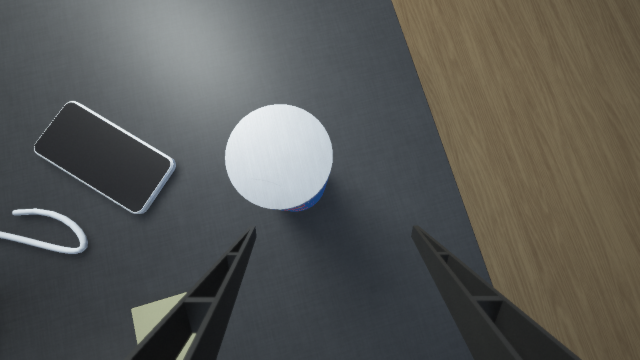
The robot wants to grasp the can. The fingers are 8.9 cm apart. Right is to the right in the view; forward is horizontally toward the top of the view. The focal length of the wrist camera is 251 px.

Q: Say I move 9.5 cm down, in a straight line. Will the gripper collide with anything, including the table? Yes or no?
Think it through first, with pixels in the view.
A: Path of the gripper's tip: [334, 231] to [327, 224]
Height above the table: 12.7 cm to 3.2 cm
Nothing is in the way.
Answer: No
